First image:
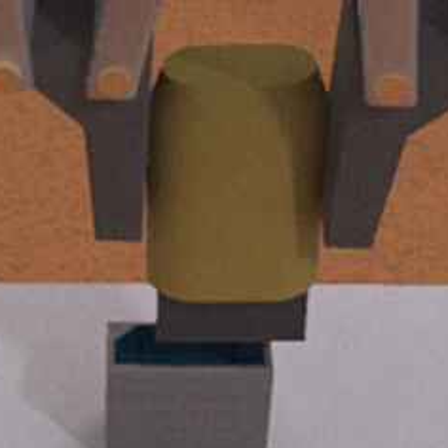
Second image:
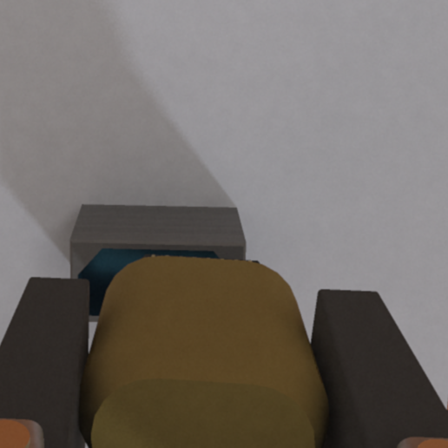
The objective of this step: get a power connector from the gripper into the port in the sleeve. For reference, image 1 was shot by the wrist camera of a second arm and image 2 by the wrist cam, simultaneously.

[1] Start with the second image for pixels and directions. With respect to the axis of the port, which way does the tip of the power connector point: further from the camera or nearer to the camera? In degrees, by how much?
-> further, 2°
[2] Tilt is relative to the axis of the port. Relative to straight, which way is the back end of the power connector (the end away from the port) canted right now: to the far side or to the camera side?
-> Camera side
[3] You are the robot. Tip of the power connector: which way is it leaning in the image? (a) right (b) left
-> a
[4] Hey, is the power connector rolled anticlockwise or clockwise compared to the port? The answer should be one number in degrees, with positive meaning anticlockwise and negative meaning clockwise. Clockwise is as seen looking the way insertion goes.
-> -1
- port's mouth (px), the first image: (188,344)
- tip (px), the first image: (229,324)
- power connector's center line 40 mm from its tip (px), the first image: (238,97)
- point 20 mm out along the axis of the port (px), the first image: (194,240)
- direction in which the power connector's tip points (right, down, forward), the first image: [0.06, 0.75, 0.66]
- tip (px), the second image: (199,290)
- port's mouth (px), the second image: (156,283)
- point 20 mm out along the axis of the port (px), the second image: (154,338)
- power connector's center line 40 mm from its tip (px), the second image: (201,418)
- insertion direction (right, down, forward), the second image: [0.04, -0.27, 0.96]
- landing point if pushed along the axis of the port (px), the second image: (198,281)
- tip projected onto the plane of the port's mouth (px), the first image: (228,342)
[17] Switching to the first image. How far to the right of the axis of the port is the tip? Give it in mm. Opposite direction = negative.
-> 6.3
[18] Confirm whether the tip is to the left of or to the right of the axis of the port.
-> right
